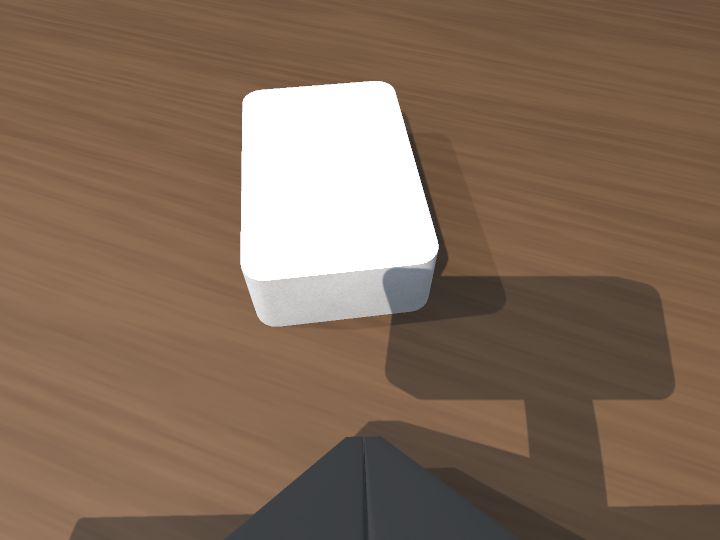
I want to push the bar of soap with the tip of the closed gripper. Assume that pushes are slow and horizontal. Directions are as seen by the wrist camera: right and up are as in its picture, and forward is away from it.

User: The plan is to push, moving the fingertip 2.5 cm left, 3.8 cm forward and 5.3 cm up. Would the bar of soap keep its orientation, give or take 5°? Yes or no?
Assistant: No
